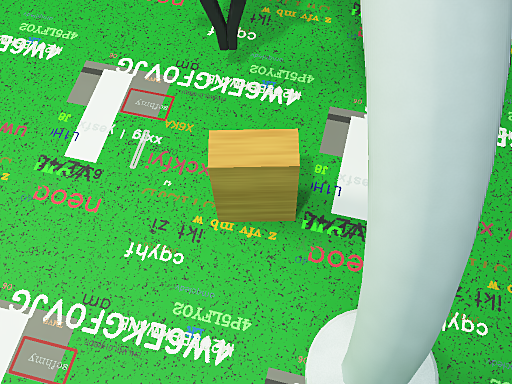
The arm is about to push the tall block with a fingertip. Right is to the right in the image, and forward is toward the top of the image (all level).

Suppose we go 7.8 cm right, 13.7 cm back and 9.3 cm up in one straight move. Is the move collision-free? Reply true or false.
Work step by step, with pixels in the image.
Path of the gripper's tip: (228, 45) to (339, 112)
Height above the table: 3.6 cm to 13.0 cm
Nothing is in the way.
Answer: true
